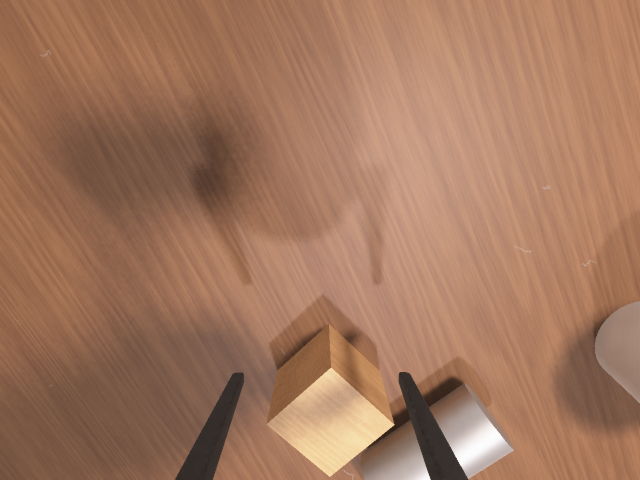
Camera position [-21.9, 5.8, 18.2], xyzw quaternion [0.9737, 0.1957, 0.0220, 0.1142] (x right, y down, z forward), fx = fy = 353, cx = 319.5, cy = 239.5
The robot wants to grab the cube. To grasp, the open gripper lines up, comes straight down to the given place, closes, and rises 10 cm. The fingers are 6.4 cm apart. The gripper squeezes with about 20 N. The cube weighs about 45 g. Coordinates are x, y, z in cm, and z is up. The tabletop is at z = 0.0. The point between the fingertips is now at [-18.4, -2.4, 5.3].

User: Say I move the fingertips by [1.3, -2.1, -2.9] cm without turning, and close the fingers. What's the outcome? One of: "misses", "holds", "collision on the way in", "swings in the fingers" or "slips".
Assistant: slips
